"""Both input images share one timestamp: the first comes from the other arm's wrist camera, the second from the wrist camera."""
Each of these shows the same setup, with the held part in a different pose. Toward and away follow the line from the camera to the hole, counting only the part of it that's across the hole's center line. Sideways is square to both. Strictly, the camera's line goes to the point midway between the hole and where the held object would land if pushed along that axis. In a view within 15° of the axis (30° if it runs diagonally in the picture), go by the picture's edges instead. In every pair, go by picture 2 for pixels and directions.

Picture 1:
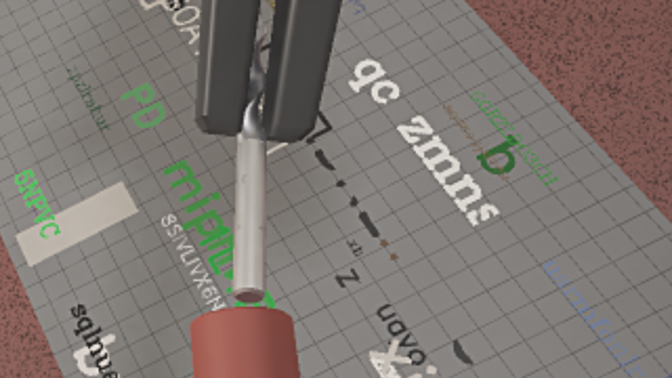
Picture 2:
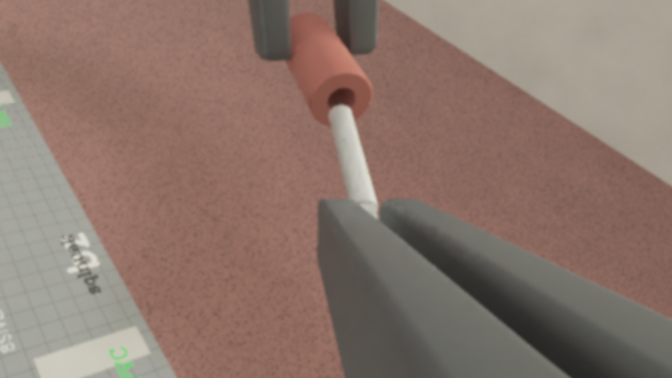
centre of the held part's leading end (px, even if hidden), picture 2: (339, 112)
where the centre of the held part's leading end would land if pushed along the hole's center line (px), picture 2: (334, 103)

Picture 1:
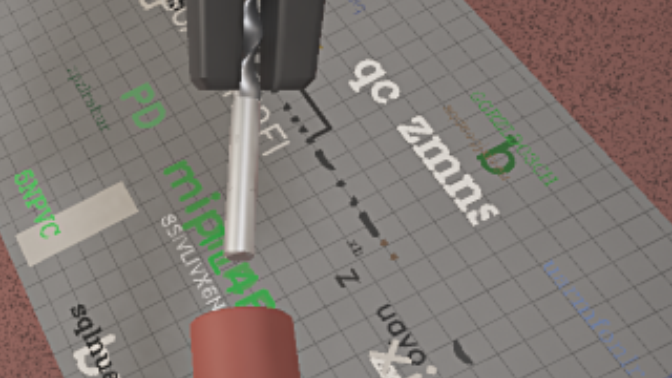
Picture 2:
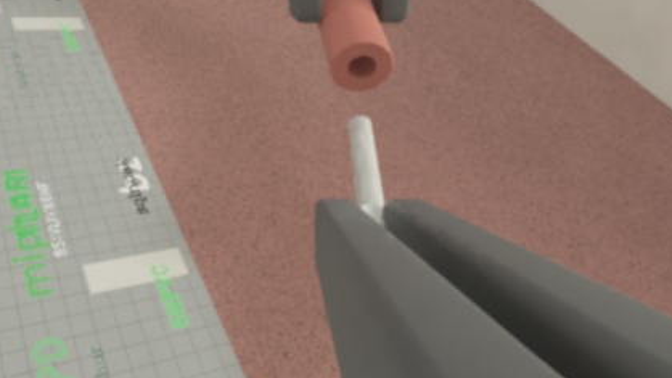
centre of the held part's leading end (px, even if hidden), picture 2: (359, 123)
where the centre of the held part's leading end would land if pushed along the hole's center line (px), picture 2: (349, 89)

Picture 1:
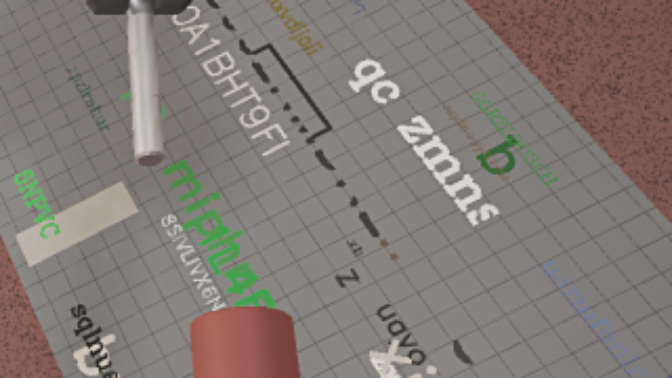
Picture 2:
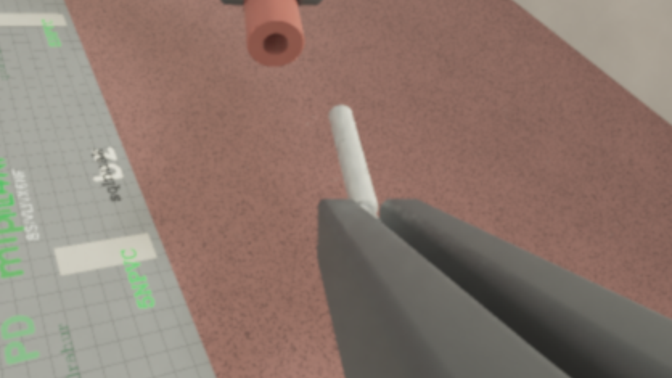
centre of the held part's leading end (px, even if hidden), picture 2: (339, 112)
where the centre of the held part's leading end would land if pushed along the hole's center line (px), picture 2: (322, 45)

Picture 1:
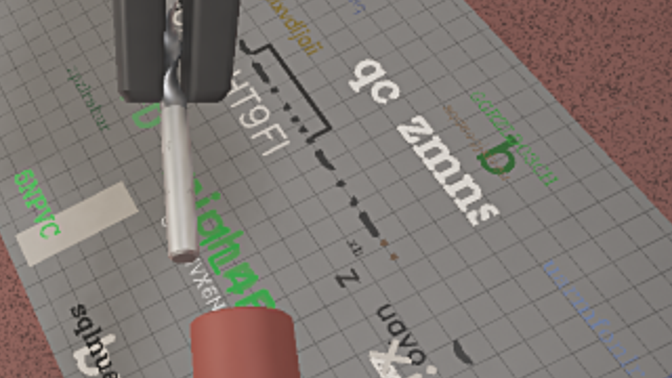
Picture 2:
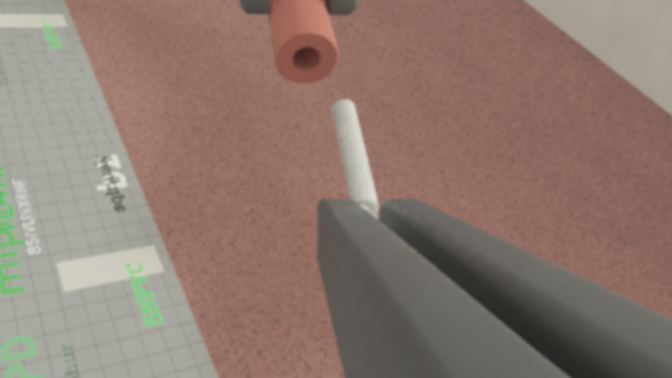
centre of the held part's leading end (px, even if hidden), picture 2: (342, 106)
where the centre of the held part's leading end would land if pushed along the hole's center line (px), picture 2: (334, 75)
